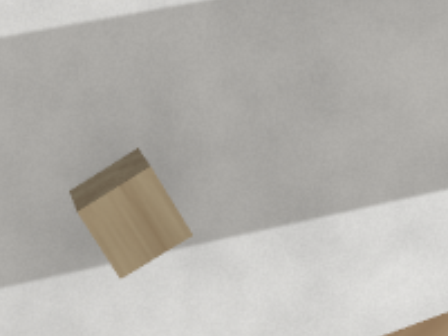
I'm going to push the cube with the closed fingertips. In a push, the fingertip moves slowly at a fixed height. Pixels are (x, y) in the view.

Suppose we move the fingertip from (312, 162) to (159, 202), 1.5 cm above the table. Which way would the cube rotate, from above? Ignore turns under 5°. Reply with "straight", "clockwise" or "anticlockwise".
straight
